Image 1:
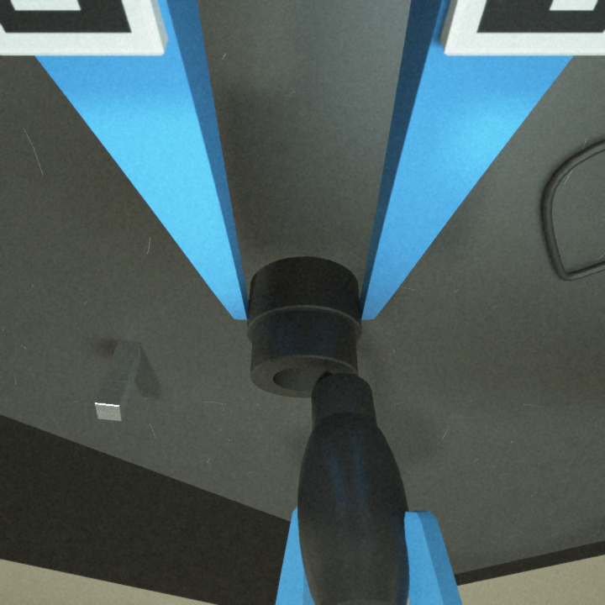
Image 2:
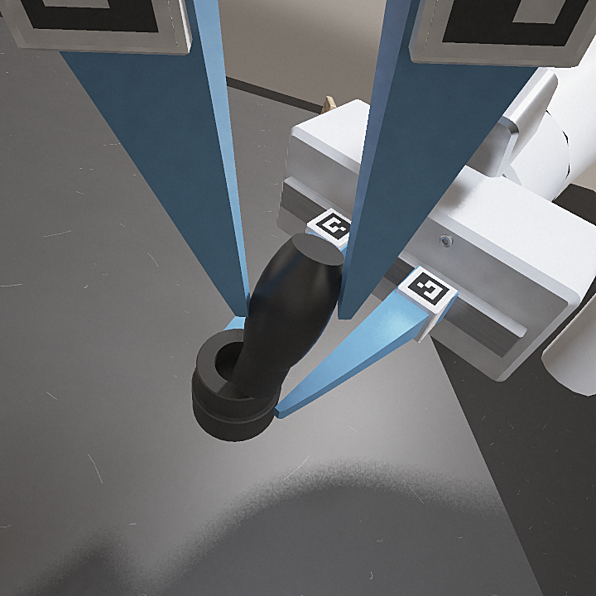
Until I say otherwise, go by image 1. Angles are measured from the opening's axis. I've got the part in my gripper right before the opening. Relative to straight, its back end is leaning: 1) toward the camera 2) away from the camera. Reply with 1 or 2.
1

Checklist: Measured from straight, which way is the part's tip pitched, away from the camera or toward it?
The tip is pitched 20° away from the camera.

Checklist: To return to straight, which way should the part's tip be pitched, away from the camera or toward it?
The tip should be pitched 20° toward the camera.

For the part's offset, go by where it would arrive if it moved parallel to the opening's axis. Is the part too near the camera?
No

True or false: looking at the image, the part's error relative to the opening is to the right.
True

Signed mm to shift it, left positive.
8 mm
